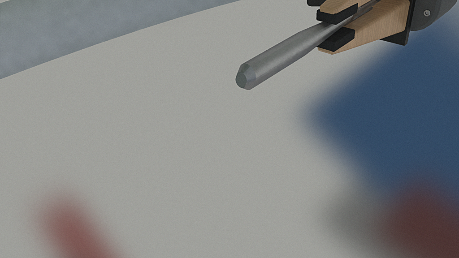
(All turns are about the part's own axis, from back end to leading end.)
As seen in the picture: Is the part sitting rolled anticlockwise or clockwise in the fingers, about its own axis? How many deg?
24.4 degrees clockwise
